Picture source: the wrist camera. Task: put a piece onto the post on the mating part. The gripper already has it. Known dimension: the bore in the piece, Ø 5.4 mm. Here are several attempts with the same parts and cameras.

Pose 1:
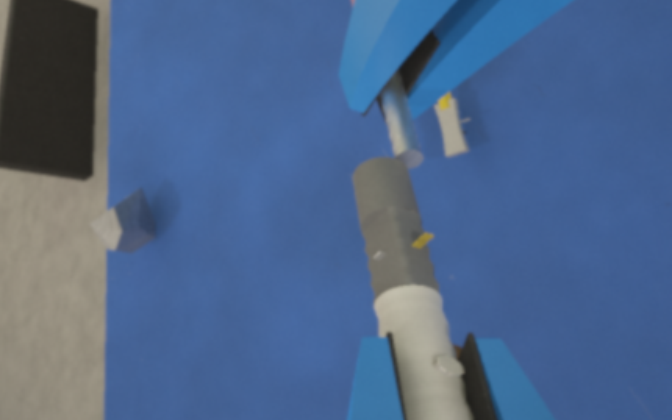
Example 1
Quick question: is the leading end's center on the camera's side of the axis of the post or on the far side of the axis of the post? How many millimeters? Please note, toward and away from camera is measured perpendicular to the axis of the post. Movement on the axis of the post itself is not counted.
far side, 2.6 mm

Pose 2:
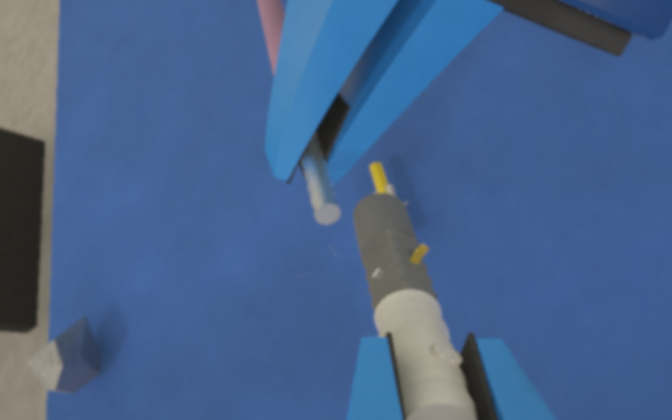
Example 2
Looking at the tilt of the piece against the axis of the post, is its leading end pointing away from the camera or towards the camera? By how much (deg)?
away, 6°
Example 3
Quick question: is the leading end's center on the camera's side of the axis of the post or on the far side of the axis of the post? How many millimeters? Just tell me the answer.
far side, 3.3 mm

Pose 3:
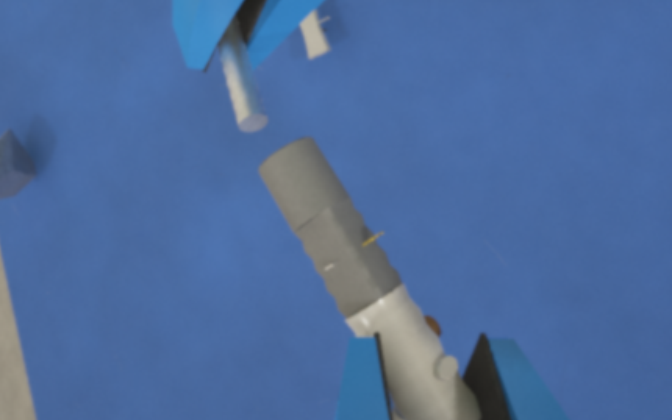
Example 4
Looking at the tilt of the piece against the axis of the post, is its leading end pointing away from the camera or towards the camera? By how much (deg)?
towards, 16°
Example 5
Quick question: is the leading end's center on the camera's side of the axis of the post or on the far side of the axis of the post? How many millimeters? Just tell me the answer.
far side, 1.1 mm

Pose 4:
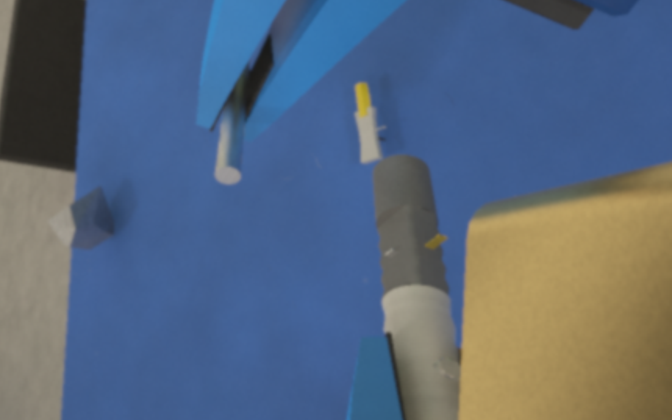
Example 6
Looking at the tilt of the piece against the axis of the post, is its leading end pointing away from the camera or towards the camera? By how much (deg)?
towards, 1°
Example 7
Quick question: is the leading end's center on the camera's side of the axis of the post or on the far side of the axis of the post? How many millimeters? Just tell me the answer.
camera's side, 2.1 mm

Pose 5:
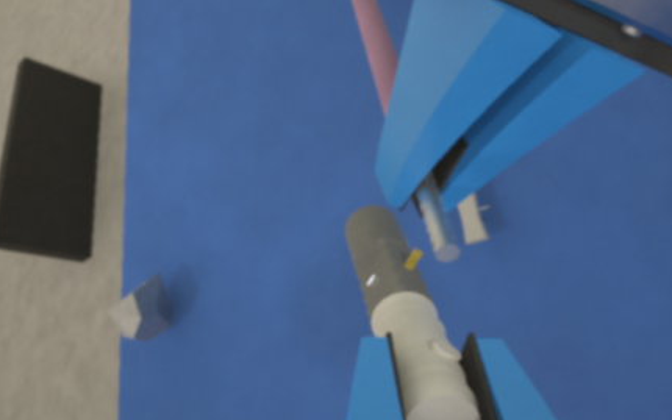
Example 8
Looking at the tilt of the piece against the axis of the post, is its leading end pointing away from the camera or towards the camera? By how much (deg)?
away, 13°
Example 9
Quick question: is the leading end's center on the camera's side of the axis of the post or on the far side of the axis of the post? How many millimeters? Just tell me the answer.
camera's side, 13.0 mm

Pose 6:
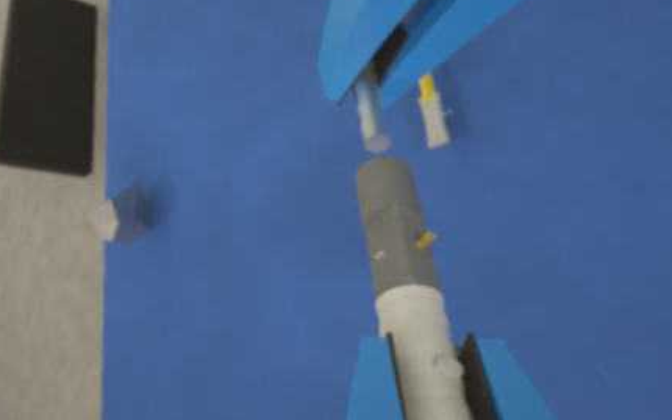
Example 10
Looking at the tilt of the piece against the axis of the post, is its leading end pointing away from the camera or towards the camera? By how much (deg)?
0°
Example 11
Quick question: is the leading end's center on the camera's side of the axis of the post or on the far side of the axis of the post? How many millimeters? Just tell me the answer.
0.0 mm
